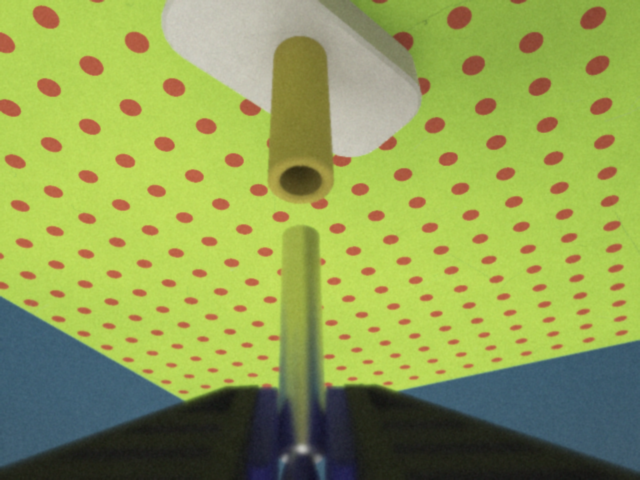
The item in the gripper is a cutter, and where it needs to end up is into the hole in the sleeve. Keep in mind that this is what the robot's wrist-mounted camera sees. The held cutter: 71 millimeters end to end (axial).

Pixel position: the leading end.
(300, 234)

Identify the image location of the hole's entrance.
(300, 183)

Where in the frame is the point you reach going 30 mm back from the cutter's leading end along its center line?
(301, 442)

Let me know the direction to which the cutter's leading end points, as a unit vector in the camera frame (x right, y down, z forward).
[-0.03, -0.78, 0.63]

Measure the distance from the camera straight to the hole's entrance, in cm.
8.6 cm

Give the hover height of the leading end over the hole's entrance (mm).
9.8 mm

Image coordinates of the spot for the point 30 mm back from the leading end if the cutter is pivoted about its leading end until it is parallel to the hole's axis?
(301, 442)

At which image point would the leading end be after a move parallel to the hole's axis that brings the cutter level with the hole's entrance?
(300, 186)

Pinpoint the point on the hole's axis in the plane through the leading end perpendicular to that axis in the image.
(301, 231)

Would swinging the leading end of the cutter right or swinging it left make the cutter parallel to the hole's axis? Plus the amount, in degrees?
0°

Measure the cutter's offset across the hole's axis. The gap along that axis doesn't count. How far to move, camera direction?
0.7 mm toward the camera.

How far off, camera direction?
0.7 mm too far from the camera.
